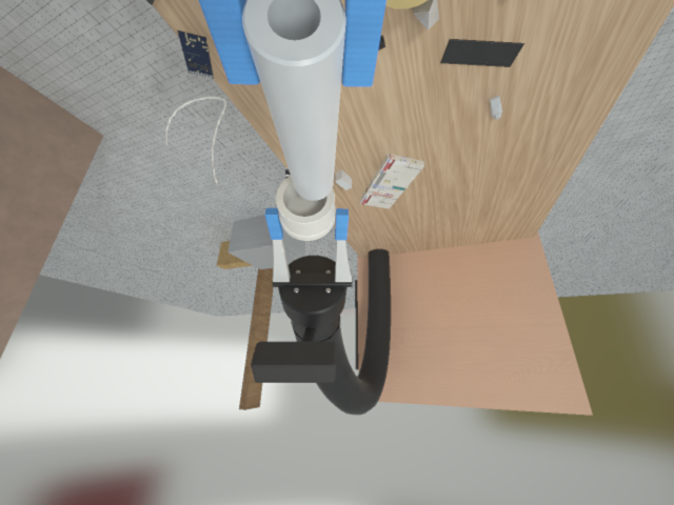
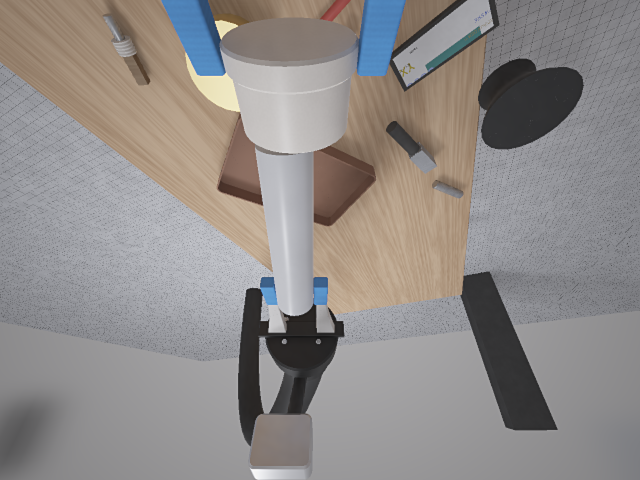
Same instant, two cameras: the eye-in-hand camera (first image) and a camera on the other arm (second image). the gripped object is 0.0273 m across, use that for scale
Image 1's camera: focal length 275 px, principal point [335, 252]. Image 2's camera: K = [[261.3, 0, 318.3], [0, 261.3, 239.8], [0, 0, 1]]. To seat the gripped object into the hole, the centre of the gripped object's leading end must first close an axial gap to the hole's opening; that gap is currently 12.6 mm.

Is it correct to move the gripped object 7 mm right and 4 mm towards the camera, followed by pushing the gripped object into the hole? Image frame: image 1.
Not yet. That move goes the wrong way. Swing the gripped object's rear end 13° away from the camera, pivoting on its tip. Move the gripped object 7 mm left and 4 mm towards the camera. Then guide it straight in.
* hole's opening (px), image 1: [305, 196]
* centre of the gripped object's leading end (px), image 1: [313, 181]
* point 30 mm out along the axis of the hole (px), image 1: [301, 171]
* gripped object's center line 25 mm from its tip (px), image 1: [311, 166]
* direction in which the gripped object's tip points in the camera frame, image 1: [-0.04, 0.11, 0.99]
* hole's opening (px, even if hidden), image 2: [296, 123]
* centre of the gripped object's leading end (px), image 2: [284, 144]
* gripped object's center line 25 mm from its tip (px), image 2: [287, 191]
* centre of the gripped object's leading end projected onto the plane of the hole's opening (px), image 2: [281, 118]
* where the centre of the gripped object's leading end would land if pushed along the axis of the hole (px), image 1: [314, 191]

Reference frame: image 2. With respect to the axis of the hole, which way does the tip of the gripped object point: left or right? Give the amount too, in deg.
2° right

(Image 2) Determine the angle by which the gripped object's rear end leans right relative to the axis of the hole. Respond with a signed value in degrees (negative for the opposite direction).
-2
